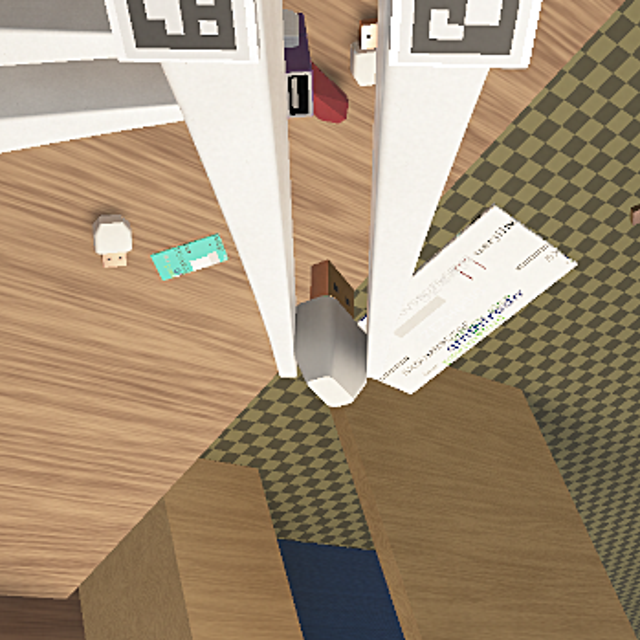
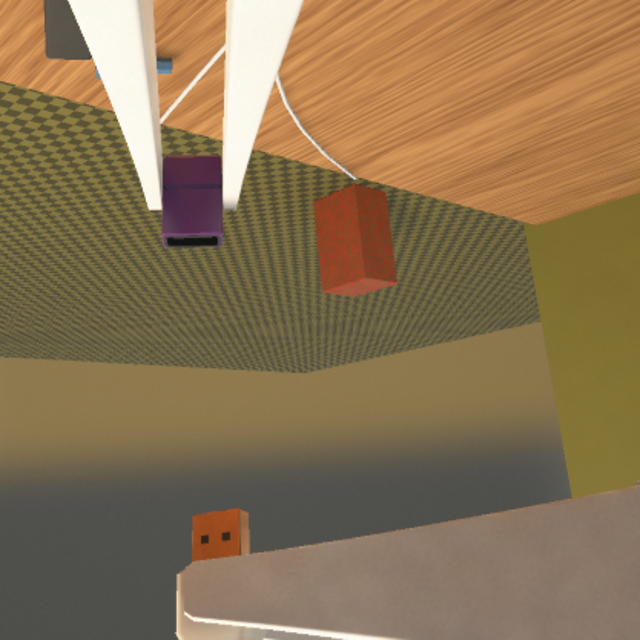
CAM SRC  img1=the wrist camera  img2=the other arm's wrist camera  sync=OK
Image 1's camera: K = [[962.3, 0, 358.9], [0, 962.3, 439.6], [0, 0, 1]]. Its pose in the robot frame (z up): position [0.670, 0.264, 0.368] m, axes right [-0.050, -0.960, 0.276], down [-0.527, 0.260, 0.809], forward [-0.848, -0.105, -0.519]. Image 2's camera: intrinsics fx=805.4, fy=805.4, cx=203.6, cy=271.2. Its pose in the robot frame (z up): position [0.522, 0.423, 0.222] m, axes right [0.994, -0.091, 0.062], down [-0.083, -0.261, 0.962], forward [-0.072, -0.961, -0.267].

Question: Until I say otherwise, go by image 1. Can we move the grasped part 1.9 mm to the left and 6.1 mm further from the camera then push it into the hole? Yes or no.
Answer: No. Tilt the grasped part's rear end 7° to the right, pivoting on its tip. Twist it 29° clockwise, as seen from its rear end. Then make that move, and slide it straight in.

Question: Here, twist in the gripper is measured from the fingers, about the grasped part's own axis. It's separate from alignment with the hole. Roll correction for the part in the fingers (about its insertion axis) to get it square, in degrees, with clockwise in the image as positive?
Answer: 29°

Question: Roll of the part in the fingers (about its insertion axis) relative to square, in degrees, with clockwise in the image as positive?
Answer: -29°

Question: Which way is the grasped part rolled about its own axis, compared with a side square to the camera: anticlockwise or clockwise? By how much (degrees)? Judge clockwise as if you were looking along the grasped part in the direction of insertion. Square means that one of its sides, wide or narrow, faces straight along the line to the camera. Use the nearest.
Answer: anticlockwise, 30°

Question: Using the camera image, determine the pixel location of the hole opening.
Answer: (298,95)

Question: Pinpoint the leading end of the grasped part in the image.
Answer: (332,277)

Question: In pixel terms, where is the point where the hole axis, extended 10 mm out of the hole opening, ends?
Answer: (302,122)

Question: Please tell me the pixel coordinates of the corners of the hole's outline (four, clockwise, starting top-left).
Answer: (287,75), (308,74), (309,113), (289,115)

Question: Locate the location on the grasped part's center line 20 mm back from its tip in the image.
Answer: (331,351)

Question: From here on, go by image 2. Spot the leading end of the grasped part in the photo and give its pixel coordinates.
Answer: (220,513)

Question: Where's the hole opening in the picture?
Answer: (192,241)

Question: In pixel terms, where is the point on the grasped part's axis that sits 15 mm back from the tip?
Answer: (220,585)

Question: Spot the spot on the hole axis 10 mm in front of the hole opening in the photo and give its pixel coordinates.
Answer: (192,277)

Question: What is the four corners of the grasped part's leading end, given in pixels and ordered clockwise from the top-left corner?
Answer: (191,514), (239,507), (249,512), (202,519)

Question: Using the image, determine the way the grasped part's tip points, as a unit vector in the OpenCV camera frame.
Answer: [0.00, -0.85, 0.52]

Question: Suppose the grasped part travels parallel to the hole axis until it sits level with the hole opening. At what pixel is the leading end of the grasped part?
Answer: (217,243)

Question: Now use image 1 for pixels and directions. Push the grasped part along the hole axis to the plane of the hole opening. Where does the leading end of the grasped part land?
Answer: (303,75)
